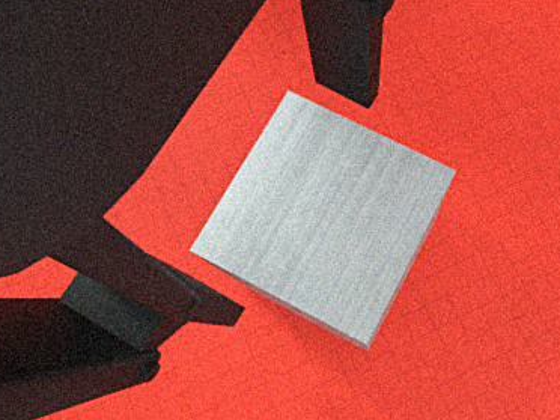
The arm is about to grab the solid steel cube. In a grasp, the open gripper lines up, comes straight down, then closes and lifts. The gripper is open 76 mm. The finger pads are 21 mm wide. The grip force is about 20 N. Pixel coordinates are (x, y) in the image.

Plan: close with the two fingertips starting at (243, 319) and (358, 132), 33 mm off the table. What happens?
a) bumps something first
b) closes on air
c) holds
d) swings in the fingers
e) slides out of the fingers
c
